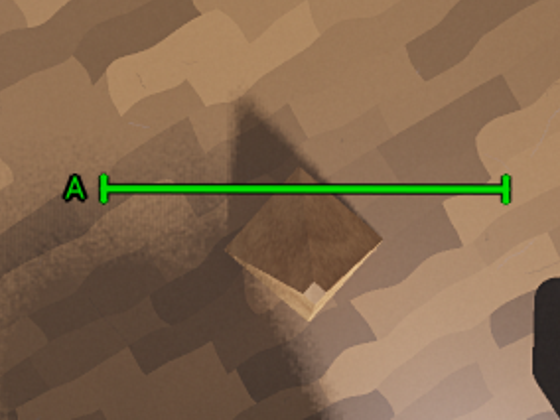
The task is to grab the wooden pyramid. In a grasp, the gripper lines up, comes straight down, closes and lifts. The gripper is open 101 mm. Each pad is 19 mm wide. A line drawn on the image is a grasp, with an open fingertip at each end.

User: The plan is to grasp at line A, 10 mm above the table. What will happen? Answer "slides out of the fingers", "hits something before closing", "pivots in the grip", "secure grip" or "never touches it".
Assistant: slides out of the fingers
